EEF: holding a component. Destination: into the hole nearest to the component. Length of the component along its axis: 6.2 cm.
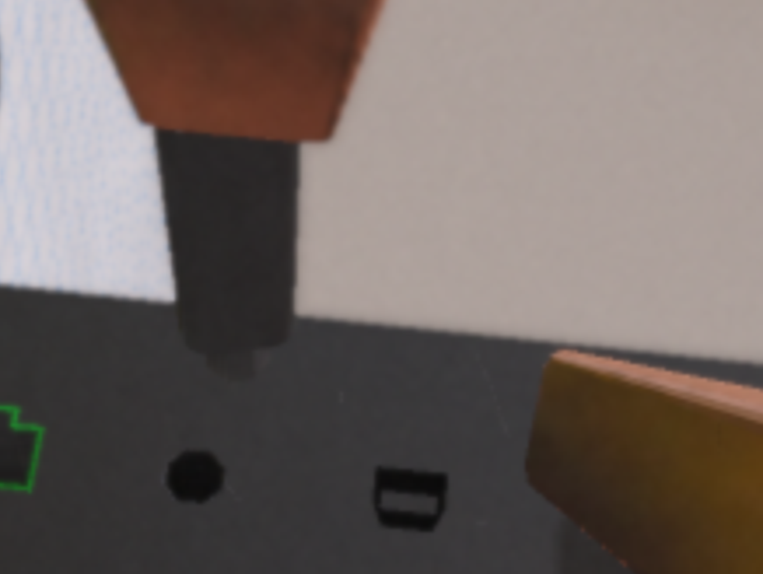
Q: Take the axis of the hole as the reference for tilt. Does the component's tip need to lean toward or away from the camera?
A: It needs to lean toward the camera.
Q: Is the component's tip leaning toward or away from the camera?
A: It's leaning away from the camera.
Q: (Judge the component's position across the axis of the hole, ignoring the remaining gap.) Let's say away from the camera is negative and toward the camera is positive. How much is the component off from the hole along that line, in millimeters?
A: +1.0 mm
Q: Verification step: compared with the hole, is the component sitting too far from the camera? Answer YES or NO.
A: NO
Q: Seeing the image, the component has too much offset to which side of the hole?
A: The right
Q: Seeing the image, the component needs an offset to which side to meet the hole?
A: The left
